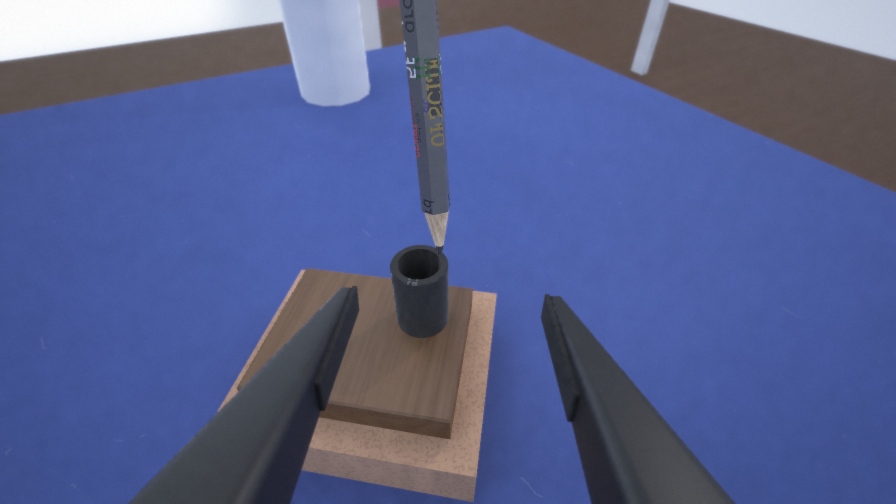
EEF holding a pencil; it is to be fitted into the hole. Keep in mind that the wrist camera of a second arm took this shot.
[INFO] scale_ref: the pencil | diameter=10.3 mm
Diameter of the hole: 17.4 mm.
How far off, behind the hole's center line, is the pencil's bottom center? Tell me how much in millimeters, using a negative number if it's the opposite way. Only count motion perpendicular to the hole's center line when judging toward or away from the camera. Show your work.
Bottom at [440, 255], hole at [419, 263]
Gap along the axis ≈ 11.6 mm
Pushed straight in, it lands at [440, 277]
Its miss has a component of 14.8 px toward the viewer
Scale that way ≈ 1.82 px/mm
Offset = 14.8 / 1.82 = 8.1 mm
Final answer: -8.1
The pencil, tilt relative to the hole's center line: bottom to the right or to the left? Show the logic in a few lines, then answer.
Bottom at [440, 255]
50 mm back along its center line: [428, 116]
If it were straight, that would be at [437, 128]
The difference has a component of 7.8 px to the left
At about 3.39 px/mm, that's 7.8 / 3.39 = 2.3 mm
Its tail end leans asin(2.3 / 50) = 3° that way, so its bottom points to the right
Final answer: Right
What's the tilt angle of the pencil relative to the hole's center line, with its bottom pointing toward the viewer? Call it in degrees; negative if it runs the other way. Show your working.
If it were straight, the pencil would be seen about 46° from end-on
It's seen about 58° from end-on
Its tail end leans 58 - 46 = 12° away from the viewer, so its bottom points toward the viewer
Final answer: 12
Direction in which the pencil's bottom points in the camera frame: [0.06, 0.85, 0.52]
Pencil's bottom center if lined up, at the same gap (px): [417, 241]
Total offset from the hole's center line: 11.6 mm
